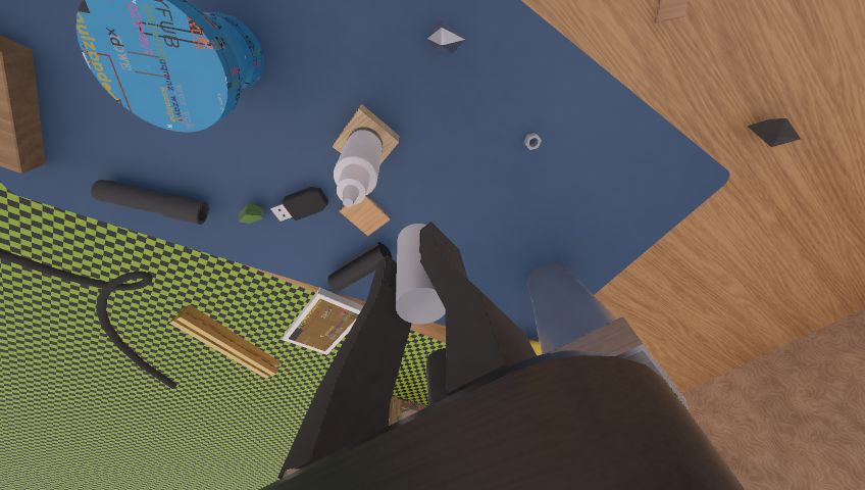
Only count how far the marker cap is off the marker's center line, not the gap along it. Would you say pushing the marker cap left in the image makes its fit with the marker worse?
No
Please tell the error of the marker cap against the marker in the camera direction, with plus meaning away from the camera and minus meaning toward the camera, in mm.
+15 mm
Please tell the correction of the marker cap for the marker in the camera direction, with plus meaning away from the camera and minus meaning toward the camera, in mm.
-15 mm
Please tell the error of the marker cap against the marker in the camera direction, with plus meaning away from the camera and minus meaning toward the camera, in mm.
+15 mm
